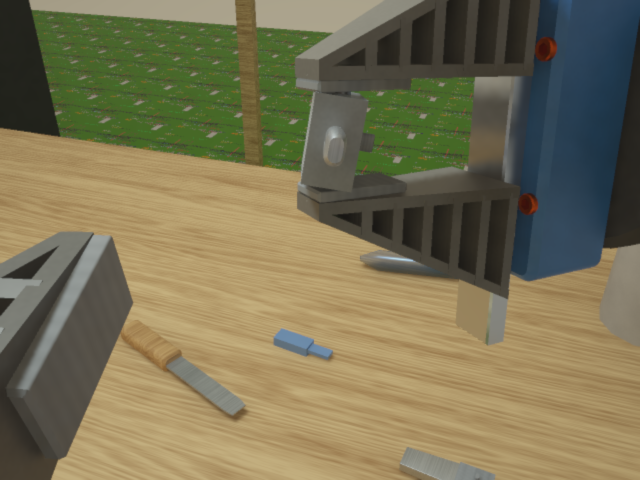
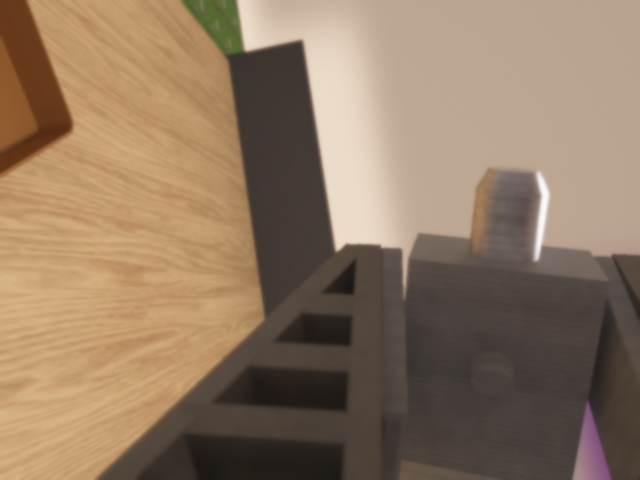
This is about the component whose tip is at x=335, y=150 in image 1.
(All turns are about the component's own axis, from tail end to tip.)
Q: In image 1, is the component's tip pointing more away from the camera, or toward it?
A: Toward
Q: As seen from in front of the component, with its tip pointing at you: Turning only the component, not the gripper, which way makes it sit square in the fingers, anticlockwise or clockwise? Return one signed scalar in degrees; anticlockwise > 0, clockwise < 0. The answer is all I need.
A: 10
